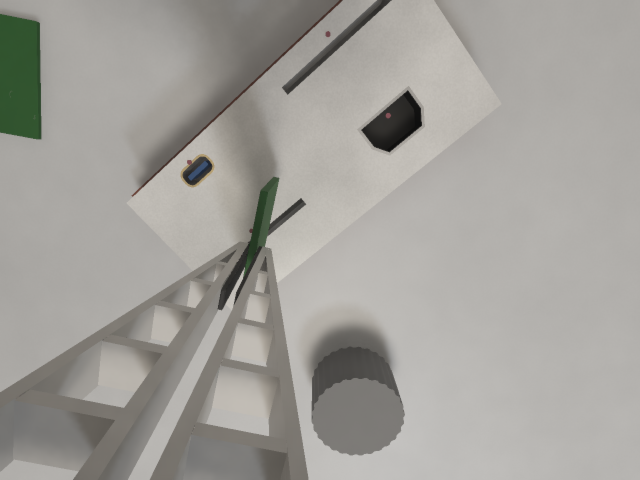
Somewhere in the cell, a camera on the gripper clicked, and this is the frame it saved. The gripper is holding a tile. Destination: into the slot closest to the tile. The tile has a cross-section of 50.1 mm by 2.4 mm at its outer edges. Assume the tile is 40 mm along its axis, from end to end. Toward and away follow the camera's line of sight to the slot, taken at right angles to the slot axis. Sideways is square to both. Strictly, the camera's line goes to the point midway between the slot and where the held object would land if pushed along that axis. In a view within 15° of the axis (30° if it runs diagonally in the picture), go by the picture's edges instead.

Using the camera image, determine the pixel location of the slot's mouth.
(258, 238)
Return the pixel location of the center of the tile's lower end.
(264, 235)
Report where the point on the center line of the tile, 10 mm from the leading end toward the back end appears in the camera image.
(261, 242)
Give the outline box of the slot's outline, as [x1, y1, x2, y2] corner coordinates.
[213, 197, 306, 277]
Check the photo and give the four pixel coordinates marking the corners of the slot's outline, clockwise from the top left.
(213, 271), (301, 197), (306, 204), (218, 277)
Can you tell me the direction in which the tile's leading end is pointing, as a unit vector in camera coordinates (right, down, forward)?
[0.00, -0.28, 0.96]
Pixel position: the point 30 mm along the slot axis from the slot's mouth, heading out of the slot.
(247, 260)
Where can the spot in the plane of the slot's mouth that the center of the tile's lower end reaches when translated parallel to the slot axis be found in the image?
(265, 232)
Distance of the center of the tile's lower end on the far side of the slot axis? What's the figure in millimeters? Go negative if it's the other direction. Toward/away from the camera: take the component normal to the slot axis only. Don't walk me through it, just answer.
-3.7
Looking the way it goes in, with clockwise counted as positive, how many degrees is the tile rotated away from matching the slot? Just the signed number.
-37
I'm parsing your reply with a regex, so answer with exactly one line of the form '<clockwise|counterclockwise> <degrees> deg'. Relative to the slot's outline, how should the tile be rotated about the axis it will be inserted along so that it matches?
clockwise 37 deg
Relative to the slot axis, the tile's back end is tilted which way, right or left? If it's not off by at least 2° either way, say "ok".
ok
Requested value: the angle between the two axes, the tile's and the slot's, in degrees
0
